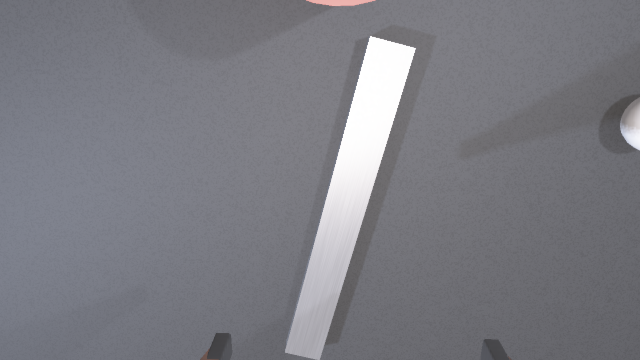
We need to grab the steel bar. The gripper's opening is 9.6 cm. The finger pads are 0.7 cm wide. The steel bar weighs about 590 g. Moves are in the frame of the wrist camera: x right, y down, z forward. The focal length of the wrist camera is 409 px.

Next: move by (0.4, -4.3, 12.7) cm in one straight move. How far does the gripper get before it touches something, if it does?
About 11.8 cm

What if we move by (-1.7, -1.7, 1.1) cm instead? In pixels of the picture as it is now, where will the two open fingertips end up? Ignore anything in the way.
(198, 290) and (429, 295)

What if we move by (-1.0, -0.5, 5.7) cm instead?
(237, 289) and (419, 293)

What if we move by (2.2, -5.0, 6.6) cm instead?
(298, 204) and (474, 206)

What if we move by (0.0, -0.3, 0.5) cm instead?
(234, 329) and (476, 335)

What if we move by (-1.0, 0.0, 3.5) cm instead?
(226, 313) and (429, 317)
